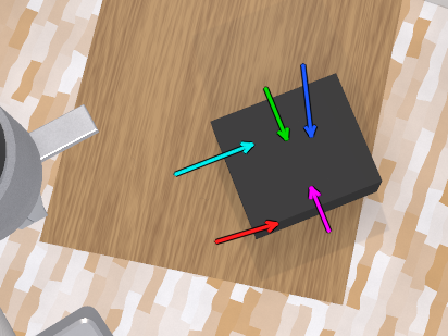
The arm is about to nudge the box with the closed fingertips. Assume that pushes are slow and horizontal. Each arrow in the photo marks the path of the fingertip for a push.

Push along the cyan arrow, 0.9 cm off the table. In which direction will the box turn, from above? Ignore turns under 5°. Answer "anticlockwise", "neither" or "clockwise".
clockwise
